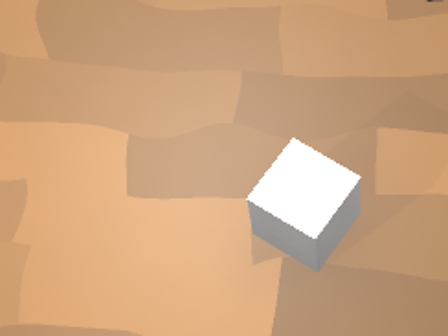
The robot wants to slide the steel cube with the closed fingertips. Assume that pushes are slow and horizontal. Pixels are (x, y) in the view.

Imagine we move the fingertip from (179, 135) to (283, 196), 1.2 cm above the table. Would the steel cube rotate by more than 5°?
No
